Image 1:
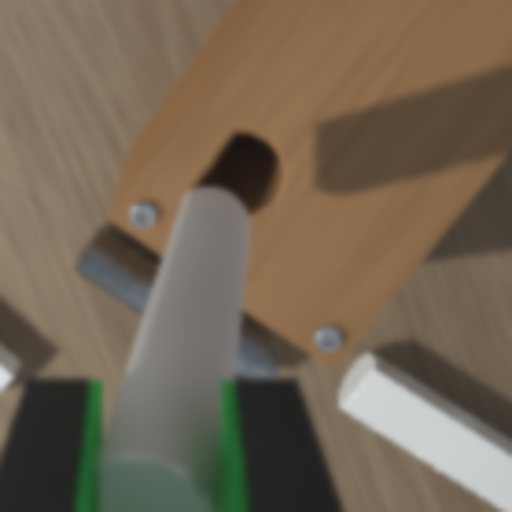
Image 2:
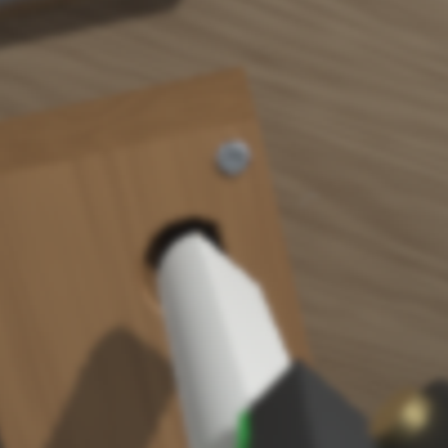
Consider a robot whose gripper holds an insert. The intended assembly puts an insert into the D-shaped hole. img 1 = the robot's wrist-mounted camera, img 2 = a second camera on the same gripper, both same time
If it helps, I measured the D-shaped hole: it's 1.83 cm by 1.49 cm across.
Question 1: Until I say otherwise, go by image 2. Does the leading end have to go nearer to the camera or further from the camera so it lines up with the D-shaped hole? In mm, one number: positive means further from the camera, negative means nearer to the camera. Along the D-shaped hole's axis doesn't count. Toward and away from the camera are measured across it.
6.0

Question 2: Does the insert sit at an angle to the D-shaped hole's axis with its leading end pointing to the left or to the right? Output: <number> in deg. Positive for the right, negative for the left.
-4

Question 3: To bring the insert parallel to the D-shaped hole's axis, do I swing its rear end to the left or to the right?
Left

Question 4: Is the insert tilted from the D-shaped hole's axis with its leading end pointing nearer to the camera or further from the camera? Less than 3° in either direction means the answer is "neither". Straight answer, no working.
neither

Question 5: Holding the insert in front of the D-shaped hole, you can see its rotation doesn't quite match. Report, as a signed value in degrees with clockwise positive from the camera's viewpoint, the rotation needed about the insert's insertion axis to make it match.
+34 degrees
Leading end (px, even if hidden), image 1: [208, 227]
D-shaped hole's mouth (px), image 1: [239, 175]
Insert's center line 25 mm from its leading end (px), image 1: [197, 275]
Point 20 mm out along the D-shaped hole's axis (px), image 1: [240, 208]
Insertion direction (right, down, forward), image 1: [0.06, -0.22, 0.97]
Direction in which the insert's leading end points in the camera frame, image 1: [0.11, -0.18, 0.98]
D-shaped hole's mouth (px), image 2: [193, 270]
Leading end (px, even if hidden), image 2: [208, 280]
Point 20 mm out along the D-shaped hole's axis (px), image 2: [195, 308]
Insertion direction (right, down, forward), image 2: [-0.09, -0.40, 0.91]
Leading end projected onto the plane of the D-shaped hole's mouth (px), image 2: [204, 237]
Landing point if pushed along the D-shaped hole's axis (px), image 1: [210, 187]

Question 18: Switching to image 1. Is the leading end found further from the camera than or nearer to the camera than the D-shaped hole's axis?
Further

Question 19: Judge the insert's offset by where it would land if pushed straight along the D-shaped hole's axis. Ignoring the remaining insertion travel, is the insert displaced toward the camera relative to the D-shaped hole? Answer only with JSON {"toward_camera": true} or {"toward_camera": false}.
{"toward_camera": false}
